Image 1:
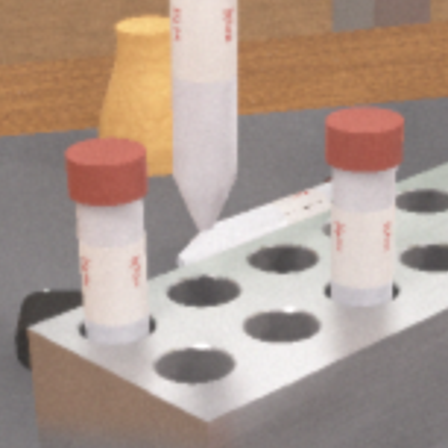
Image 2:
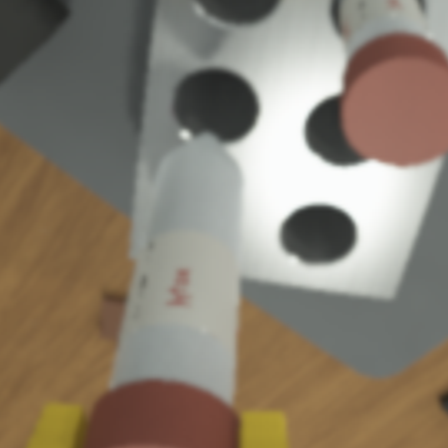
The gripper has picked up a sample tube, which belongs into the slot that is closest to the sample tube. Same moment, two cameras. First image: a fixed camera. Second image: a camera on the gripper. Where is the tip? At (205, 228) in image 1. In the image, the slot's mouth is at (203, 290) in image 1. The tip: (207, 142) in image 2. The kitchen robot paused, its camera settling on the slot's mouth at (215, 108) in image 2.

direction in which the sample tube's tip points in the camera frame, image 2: [-0.02, -0.52, 0.86]
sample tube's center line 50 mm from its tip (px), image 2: (186, 283)

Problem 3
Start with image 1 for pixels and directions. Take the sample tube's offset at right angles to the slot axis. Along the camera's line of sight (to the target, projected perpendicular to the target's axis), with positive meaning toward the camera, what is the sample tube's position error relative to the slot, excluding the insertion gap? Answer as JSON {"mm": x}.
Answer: {"mm": -1.3}

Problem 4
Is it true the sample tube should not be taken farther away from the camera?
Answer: Yes
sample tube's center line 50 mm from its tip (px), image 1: (204, 61)
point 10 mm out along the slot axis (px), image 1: (202, 260)
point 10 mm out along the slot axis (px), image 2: (211, 128)
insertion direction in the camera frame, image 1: [0.03, 0.87, 0.49]
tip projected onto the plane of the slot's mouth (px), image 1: (207, 288)
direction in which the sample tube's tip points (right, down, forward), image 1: [0.00, 0.87, 0.50]
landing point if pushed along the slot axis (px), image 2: (215, 102)

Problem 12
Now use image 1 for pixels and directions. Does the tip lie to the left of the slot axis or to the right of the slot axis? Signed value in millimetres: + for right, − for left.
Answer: 1.0
